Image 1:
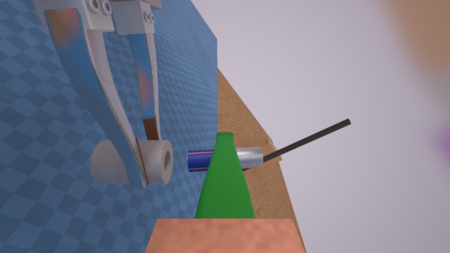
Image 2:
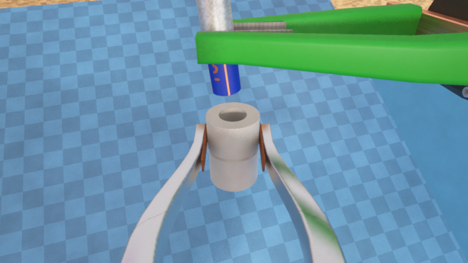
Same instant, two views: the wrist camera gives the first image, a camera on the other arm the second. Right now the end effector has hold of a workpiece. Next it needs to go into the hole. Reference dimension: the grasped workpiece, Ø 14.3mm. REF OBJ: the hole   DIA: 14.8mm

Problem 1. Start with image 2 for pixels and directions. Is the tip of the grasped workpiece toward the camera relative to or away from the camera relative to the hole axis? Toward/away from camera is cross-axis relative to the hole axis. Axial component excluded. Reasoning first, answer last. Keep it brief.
Image 2: leading end at (226, 90), hole at (232, 114)
Image 1: leading end at (188, 161), hole at (167, 161)
Let g be the gap along the axis, d the offset away from image 2's camera, and s the offset to the right in image 2
s ≈ -2.7 mm
In image 2 it looks 12.2 mm out along the axis: 0.87 g + 0.49 d + 0.01 s = 12.2
In image 1 it looks -0.2 mm across the axis (down is positive): 0.82 d + 0.57 s = -0.2
Solving: g = 13.1 mm, d = 1.6 mm
Answer: Away
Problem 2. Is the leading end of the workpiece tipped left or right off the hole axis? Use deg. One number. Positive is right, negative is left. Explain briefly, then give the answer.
Leading end at (226, 90)
30 mm back along its center line: (217, 28)
If it were straight, that would be at (225, 27)
The difference has a component of 7.7 px left
At about 2.26 px/mm, that's 7.7 / 2.26 = 3.4 mm
Its rear end leans asin(3.4 / 30) = 7° that way, so its leading end points right
Answer: 7
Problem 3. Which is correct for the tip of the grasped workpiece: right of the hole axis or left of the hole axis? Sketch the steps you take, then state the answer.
Leading end at (226, 90), hole at (232, 114)
Gap along the axis ≈ 13.1 mm
Pushed straight in, it lands at (227, 113)
Its miss has a component of 5.2 px left
Scale that way ≈ 1.9 px/mm
Offset = 5.2 / 1.9 = 2.7 mm
Answer: Left
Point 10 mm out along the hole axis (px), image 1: (182, 161)
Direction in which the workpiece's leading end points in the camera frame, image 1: [-0.99, 0.05, -0.10]
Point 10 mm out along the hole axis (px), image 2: (232, 97)
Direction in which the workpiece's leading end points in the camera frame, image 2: [0.13, 0.83, 0.54]
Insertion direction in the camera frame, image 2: [0.01, 0.84, 0.54]
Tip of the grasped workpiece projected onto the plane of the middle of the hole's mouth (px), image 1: (169, 161)
